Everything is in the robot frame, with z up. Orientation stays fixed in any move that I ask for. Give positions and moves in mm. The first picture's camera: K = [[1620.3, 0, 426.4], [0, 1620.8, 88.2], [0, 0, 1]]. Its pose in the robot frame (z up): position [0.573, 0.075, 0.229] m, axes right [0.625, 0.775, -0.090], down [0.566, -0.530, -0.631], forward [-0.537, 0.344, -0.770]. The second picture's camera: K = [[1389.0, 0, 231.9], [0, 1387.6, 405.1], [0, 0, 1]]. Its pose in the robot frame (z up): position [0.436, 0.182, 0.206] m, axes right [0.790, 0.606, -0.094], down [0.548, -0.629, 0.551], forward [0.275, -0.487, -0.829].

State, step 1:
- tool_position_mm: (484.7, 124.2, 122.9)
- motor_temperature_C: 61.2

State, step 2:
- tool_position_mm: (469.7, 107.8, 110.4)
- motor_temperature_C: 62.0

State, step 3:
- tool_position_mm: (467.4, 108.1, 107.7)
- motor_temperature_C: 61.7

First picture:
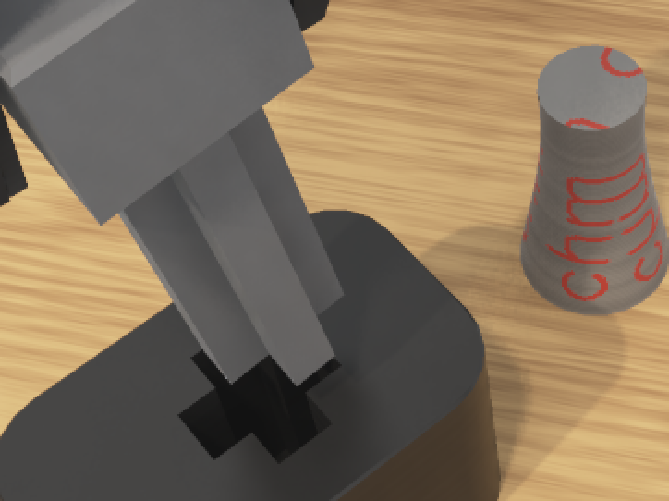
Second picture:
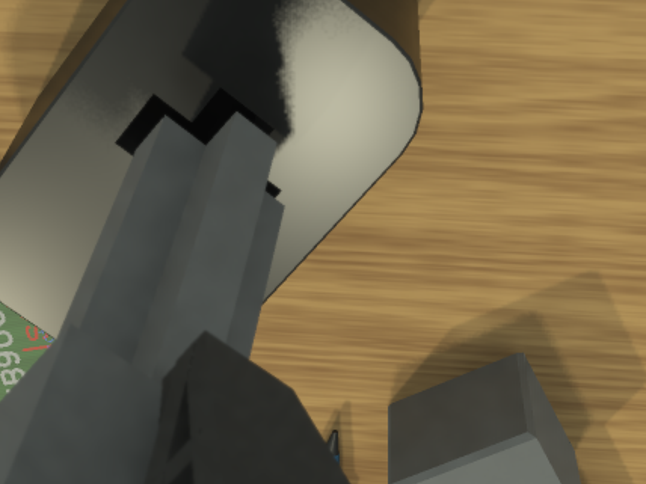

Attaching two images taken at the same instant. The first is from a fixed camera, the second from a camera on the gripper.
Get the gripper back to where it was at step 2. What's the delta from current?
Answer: (2.3, -0.3, 2.7)
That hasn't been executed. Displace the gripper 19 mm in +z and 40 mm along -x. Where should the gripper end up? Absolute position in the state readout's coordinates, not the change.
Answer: (427.4, 108.1, 126.7)
